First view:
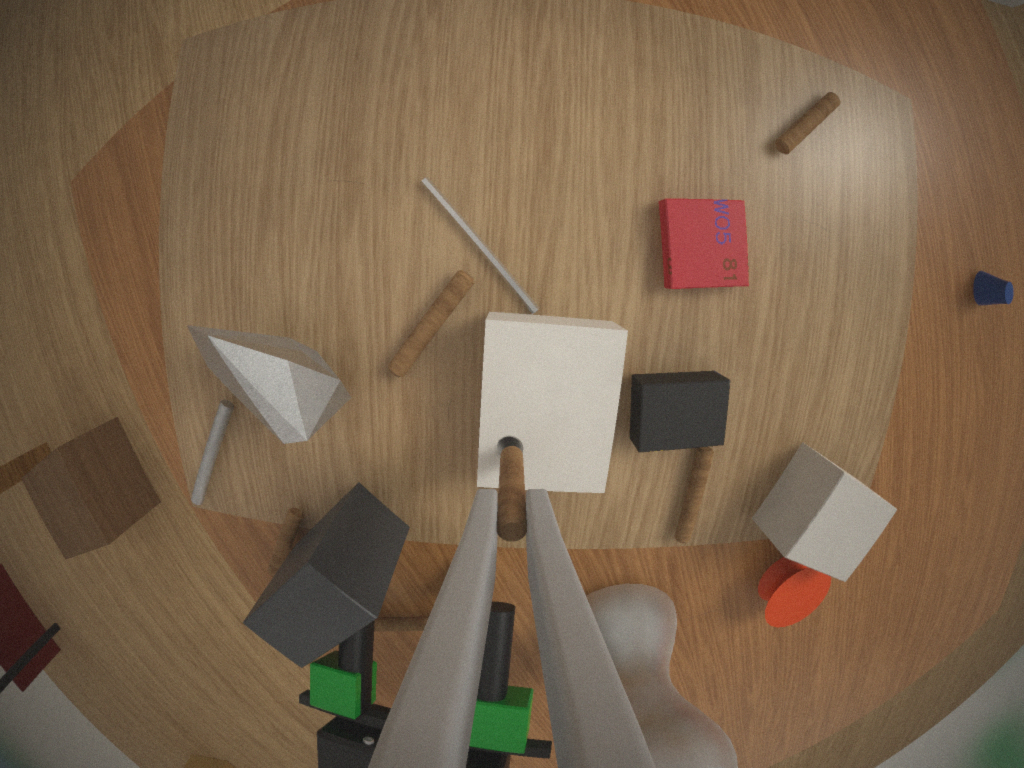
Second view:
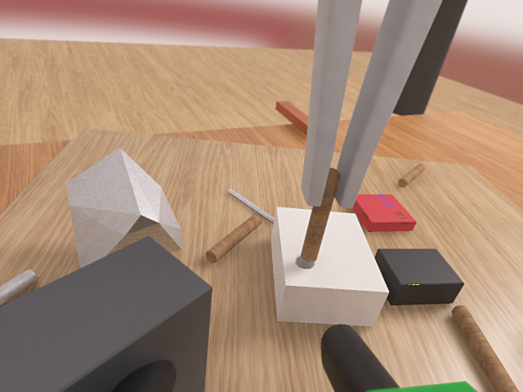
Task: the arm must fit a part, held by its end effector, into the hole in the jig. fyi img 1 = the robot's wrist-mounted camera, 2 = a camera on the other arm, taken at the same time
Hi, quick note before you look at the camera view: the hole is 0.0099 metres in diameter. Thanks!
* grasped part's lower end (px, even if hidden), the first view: [511, 455]
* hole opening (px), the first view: [508, 448]
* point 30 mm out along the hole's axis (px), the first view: [508, 484]
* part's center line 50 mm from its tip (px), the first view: [511, 525]
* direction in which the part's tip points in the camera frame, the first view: [0.00, -0.25, 0.97]
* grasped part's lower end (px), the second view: [308, 258]
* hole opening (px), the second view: [304, 261]
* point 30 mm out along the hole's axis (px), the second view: [316, 216]
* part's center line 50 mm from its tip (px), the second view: [330, 176]
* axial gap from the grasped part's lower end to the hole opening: 4 mm
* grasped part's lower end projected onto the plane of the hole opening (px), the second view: [307, 263]
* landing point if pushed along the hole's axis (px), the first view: [511, 451]

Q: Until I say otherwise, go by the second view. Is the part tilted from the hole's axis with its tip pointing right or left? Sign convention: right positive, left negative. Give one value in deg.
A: 0.0

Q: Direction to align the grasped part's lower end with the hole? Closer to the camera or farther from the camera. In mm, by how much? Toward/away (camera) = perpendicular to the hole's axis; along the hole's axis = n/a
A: farther, 1 mm
